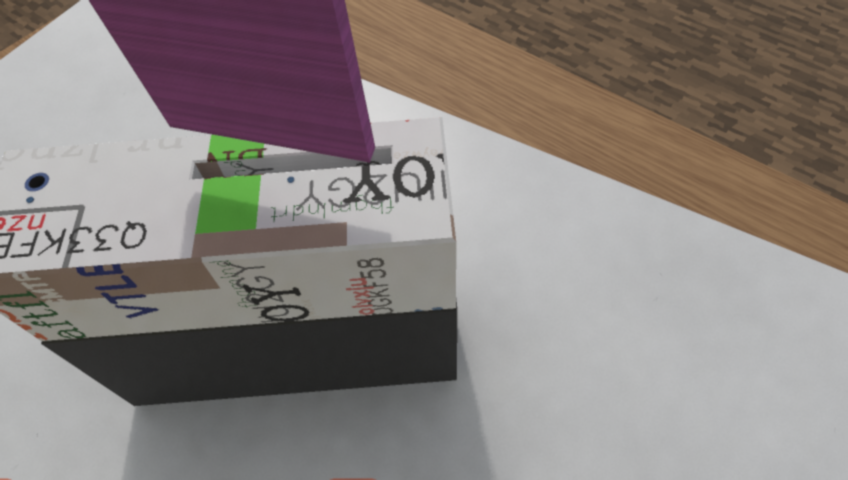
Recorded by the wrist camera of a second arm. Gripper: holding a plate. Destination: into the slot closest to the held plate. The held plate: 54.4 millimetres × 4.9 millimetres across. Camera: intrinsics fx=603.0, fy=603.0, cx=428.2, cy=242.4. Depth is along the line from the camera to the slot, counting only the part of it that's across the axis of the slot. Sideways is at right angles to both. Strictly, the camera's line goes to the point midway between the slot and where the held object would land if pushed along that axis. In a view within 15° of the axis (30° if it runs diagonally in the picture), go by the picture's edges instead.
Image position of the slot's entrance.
(292, 162)

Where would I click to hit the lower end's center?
(270, 137)

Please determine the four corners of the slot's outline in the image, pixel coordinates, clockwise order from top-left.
(193, 161), (391, 146), (391, 162), (191, 178)

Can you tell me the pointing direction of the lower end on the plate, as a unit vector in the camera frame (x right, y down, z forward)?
[0.06, 0.50, 0.87]

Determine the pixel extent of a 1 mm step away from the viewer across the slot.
2.7

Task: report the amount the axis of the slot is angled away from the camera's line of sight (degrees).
42

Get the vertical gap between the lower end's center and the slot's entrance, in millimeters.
15.1

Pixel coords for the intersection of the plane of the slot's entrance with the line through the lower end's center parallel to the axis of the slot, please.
(284, 174)

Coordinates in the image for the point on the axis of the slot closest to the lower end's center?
(278, 124)

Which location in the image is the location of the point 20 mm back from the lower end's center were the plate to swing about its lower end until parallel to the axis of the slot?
(247, 77)

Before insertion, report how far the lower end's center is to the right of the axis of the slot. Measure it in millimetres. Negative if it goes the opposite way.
-3.1

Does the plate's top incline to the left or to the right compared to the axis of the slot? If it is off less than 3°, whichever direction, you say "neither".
neither

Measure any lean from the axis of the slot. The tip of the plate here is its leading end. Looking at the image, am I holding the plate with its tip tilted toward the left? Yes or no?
No

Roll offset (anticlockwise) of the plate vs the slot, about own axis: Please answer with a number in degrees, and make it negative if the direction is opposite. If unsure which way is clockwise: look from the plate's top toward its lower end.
-19

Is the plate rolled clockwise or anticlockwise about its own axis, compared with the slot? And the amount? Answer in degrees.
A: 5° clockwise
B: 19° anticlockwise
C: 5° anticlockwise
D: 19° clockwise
D

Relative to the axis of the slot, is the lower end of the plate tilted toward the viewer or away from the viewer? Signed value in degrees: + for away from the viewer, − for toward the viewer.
1

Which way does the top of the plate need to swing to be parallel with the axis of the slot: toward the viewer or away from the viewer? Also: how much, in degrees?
1° away

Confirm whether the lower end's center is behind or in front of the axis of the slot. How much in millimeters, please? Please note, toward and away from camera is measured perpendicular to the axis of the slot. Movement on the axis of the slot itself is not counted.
3.5 mm in front
